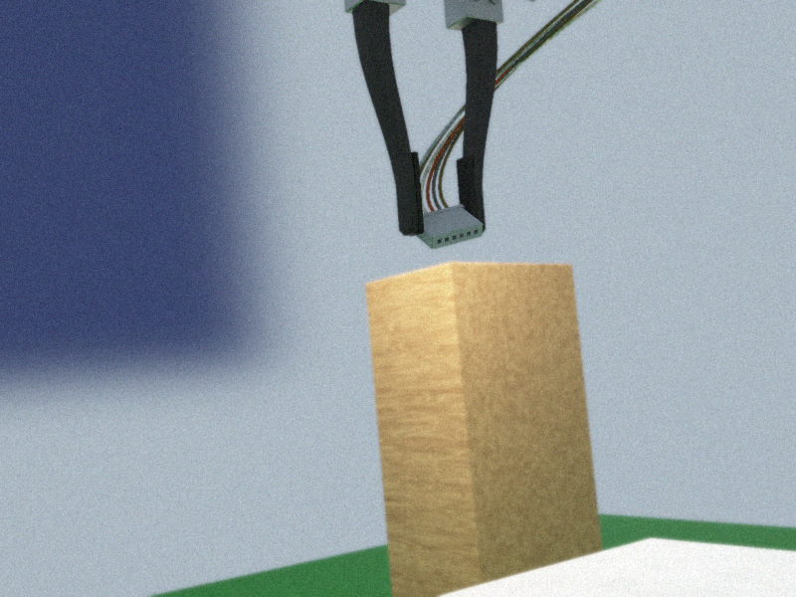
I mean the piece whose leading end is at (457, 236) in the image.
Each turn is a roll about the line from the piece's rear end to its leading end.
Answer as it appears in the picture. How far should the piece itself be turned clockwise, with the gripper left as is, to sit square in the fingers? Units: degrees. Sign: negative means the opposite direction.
15
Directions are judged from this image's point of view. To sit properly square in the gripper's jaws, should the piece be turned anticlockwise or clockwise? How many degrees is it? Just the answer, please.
Clockwise, 15°
